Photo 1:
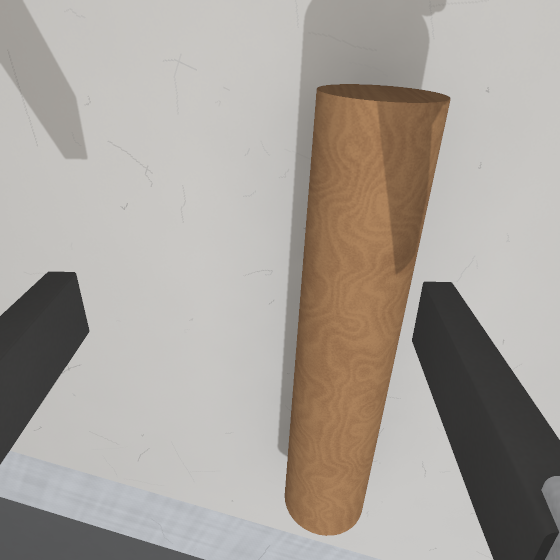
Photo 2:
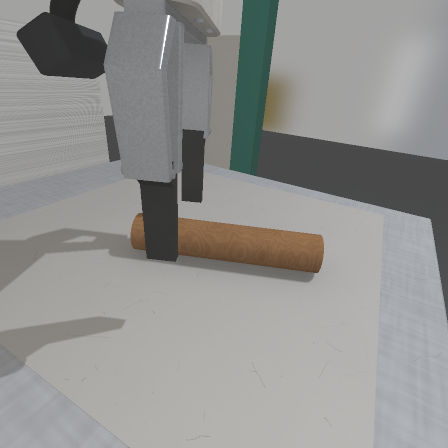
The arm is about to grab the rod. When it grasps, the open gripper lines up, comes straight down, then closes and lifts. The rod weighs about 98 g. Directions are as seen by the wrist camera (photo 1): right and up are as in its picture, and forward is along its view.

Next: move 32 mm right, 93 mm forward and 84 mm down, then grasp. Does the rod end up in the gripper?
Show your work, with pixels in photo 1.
Open fingertips: (238, 473) and (427, 480)
Their height above the table: 9 mm
Way in: clear.
The fingers overlap it by 26 mm from their tips.
Width at the pads: 34 mm
Once gripped, the pads press on it head-on.
Weight: about 98 g
Center of mass: (345, 346), 82 mm horizontally from the middle of where it's gripped
The pads can hold that.
Answer: Yes
